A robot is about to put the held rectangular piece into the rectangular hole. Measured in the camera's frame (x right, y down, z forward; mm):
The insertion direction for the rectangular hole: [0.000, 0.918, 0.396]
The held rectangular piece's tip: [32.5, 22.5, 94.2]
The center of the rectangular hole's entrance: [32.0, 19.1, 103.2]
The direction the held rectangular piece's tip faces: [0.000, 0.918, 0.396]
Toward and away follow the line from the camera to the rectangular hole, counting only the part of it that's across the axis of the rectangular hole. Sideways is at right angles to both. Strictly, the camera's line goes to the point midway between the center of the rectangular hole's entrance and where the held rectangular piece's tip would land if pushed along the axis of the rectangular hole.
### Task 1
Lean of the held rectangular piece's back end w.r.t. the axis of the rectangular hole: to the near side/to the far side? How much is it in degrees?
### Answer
0 deg

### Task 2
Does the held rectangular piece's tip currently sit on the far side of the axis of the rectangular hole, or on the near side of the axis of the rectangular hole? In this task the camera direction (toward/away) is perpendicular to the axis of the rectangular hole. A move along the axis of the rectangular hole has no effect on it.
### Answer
near side

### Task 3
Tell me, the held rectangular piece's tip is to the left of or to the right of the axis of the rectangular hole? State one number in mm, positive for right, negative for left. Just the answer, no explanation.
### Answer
3.9
